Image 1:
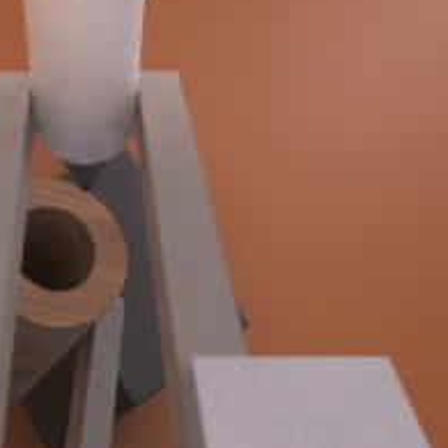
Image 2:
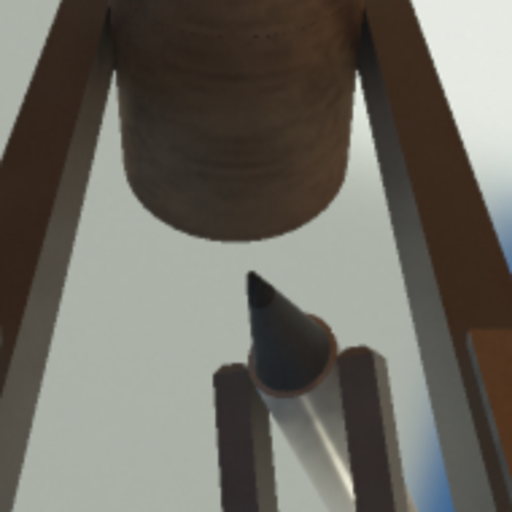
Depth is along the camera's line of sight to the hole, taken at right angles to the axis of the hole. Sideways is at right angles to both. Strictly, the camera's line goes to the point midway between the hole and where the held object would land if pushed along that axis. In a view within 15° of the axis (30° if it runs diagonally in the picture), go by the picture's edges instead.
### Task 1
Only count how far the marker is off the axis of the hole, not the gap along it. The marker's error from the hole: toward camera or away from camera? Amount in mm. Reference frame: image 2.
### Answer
Toward camera, 1 mm.
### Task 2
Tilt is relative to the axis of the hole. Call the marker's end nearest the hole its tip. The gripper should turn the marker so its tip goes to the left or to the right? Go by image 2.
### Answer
So the tip goes to the right.
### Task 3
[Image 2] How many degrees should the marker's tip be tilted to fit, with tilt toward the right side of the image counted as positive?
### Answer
20°
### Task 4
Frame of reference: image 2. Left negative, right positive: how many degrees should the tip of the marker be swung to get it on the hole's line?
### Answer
20°
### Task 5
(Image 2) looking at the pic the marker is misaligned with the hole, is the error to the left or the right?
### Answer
to the right
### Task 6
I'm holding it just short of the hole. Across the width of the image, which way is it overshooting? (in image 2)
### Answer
To the right.
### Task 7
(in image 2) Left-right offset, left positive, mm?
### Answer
-2 mm
